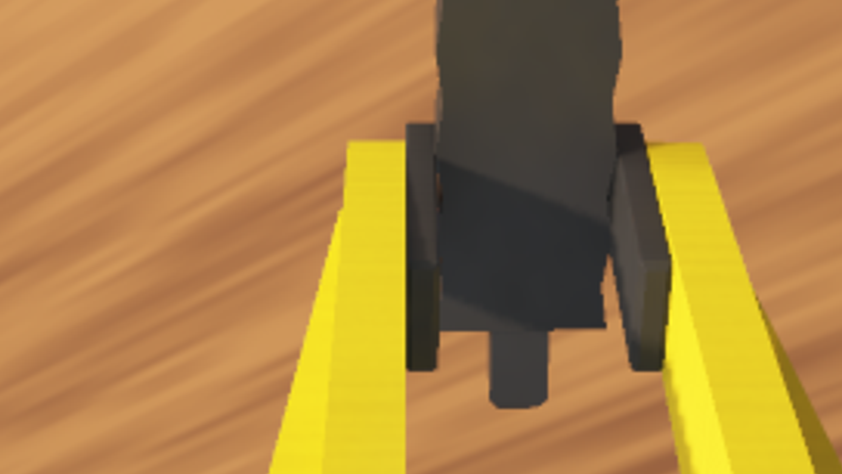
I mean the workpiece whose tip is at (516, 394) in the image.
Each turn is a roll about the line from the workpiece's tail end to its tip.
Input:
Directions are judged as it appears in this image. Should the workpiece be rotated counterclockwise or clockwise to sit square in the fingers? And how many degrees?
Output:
0°
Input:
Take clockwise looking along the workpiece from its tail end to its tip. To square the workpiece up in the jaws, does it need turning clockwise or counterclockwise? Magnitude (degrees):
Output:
0°
